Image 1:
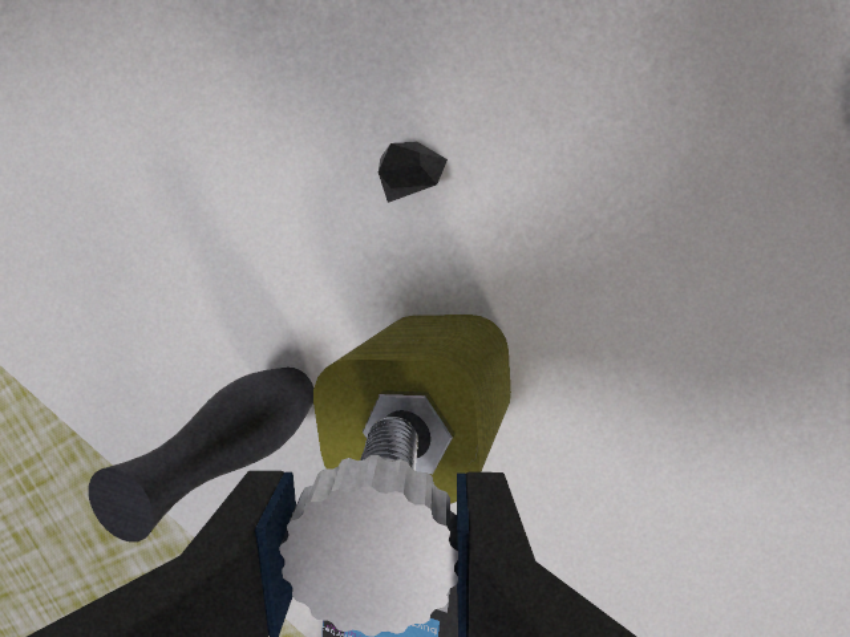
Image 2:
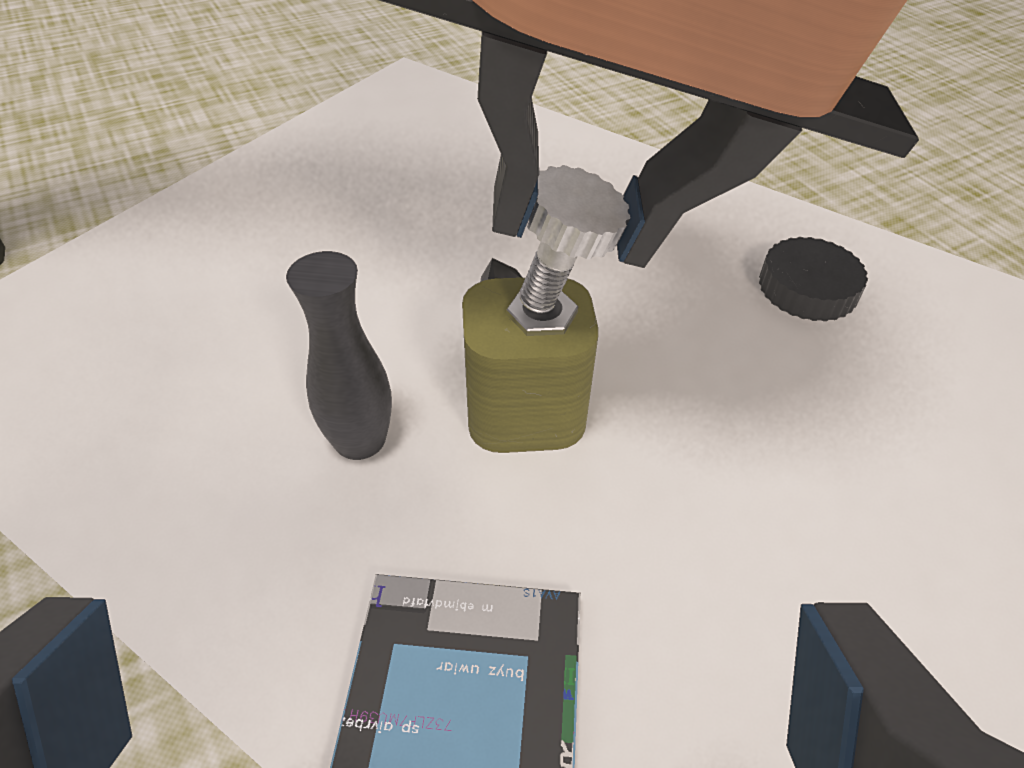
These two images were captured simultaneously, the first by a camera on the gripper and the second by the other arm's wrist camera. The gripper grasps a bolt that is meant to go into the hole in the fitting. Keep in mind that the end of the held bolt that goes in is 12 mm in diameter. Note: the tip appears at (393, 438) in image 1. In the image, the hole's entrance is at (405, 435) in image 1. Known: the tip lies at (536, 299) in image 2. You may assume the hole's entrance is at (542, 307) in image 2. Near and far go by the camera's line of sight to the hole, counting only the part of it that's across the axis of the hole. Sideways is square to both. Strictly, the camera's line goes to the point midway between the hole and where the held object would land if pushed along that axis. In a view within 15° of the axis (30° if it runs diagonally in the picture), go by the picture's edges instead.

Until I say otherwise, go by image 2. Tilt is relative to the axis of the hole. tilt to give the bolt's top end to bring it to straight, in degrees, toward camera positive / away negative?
-2°
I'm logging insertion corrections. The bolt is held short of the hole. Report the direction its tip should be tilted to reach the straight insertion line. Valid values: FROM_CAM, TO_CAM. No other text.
TO_CAM
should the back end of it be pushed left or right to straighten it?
left
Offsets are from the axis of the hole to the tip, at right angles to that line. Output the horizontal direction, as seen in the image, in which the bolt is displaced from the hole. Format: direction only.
left
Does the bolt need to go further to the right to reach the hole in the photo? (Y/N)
Y
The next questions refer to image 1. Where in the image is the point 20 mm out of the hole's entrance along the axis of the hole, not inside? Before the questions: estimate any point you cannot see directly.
(371, 478)
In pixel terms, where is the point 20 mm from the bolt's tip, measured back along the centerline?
(383, 489)
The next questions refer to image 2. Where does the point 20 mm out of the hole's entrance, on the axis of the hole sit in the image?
(545, 256)
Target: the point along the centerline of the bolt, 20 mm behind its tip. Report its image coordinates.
(557, 252)
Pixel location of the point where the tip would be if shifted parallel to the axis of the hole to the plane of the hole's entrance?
(536, 306)
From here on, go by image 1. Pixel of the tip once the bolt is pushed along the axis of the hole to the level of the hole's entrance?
(397, 433)
